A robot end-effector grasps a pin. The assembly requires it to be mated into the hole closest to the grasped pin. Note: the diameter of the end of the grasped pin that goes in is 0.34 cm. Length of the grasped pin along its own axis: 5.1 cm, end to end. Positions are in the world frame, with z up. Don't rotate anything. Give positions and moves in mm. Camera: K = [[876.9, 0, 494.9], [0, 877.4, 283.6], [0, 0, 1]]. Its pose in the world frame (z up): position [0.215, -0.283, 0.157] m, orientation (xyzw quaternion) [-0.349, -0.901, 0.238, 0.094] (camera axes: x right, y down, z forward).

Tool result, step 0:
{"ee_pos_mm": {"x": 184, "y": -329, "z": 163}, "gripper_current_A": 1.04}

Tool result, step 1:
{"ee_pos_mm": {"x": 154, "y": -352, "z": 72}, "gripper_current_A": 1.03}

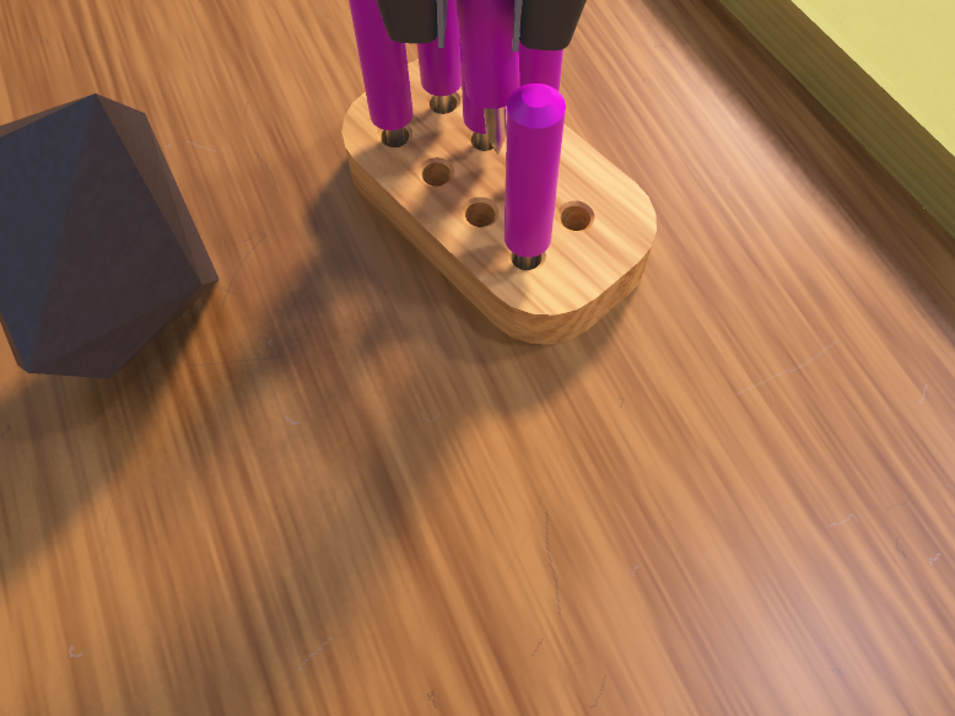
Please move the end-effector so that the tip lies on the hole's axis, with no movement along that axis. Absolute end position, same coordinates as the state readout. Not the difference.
{"x": 156, "y": -355, "z": 72}
